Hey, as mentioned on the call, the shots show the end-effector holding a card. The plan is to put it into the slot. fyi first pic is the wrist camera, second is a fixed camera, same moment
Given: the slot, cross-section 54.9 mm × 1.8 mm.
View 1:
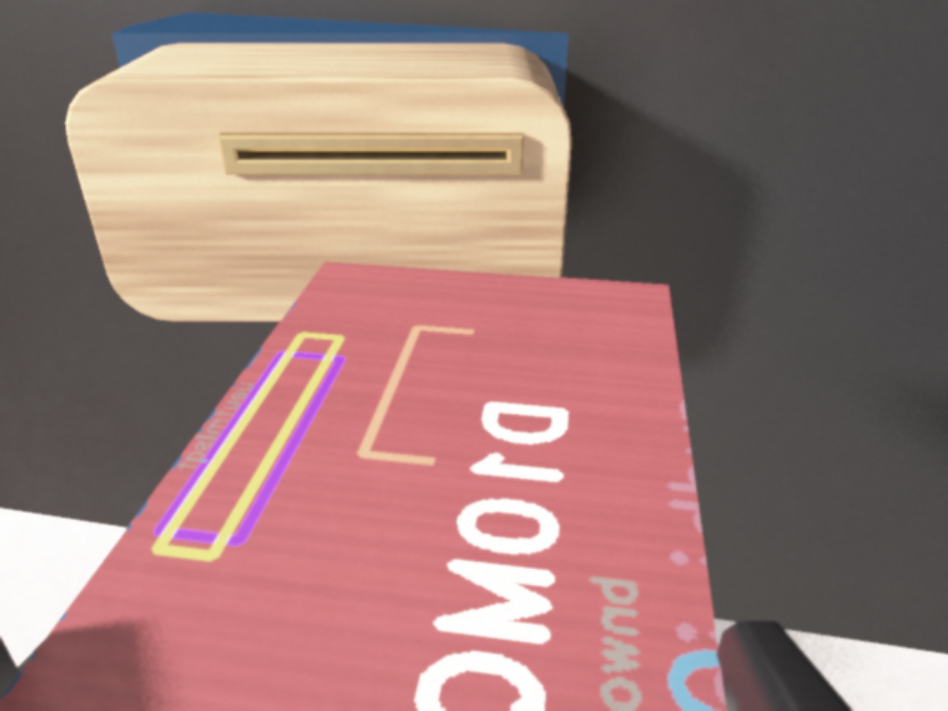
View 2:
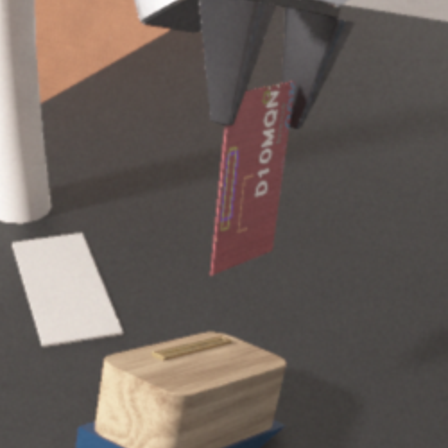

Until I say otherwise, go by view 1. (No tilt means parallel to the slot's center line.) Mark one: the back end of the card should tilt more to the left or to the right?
right
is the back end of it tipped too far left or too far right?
left
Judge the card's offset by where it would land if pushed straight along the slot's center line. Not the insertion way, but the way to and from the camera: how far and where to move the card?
0.8 mm closer to the camera
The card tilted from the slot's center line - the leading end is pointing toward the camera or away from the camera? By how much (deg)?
toward, 2°
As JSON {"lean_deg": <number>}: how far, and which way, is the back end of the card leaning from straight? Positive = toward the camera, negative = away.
{"lean_deg": -2}
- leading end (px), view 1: (491, 274)
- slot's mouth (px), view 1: (372, 156)
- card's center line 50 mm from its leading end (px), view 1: (424, 496)
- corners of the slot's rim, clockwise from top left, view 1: (238, 151), (505, 151), (505, 160), (240, 160)
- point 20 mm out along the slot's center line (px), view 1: (359, 190)
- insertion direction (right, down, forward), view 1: [0.00, -0.54, 0.84]
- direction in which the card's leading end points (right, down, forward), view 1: [0.15, -0.54, 0.83]
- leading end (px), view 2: (242, 262)
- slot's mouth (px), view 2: (193, 345)
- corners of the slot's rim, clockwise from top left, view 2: (160, 352), (221, 337), (224, 338), (163, 353)
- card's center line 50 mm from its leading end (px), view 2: (254, 165)
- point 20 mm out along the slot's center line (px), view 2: (200, 308)
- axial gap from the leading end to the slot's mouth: 43.9 mm
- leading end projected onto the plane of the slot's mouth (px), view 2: (226, 342)
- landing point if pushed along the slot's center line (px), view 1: (487, 179)
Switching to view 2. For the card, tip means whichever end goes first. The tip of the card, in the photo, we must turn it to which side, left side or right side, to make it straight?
left
